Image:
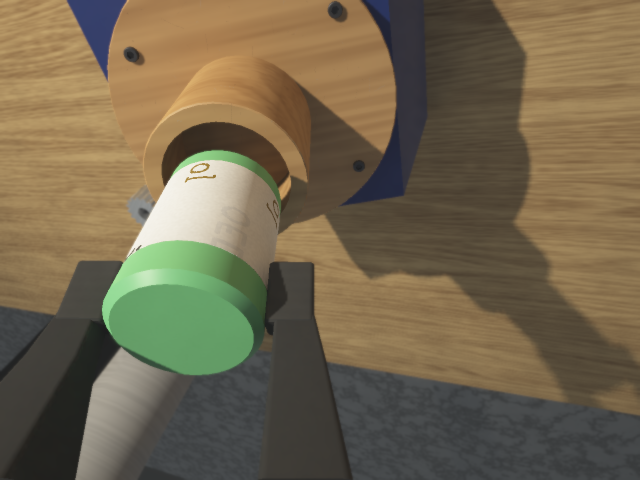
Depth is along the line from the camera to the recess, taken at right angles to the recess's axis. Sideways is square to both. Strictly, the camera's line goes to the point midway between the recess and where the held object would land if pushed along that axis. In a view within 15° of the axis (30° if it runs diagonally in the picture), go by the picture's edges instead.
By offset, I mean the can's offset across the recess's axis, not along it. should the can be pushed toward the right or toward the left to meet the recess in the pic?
toward the left
